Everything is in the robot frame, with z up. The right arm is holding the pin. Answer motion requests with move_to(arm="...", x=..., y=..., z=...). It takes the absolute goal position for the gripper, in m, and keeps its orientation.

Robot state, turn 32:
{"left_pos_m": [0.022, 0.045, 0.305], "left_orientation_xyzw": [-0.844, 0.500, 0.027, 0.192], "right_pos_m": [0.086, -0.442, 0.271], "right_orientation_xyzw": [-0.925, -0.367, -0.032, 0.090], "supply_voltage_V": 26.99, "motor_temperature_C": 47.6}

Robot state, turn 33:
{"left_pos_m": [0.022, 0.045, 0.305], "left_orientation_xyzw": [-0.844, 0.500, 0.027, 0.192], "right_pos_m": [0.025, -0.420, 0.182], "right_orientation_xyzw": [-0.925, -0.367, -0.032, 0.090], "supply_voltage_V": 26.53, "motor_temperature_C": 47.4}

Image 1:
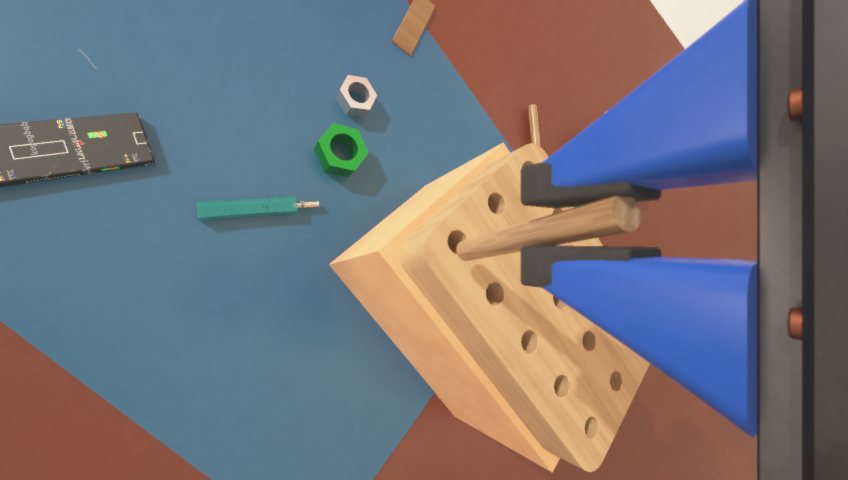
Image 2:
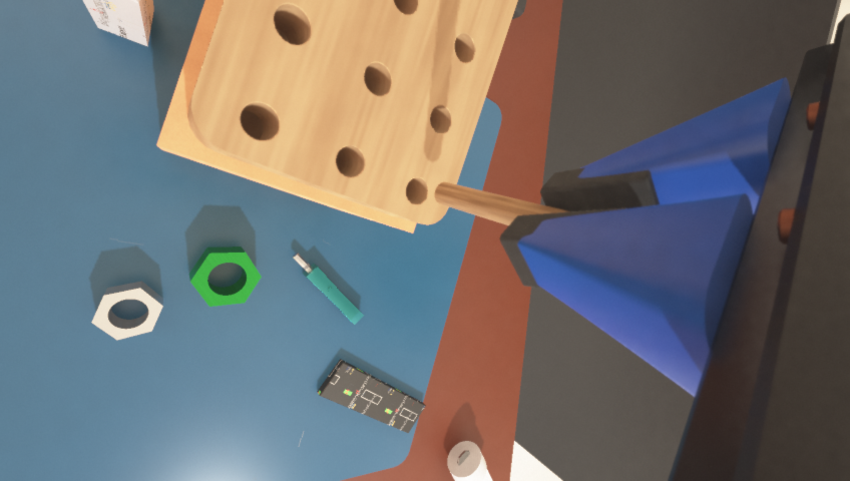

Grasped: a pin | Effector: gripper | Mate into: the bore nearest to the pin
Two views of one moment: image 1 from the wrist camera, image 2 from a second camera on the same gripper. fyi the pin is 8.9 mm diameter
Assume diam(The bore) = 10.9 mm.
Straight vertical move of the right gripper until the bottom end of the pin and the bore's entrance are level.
move_to(arm="right", x=0.025, y=-0.420, z=0.172)
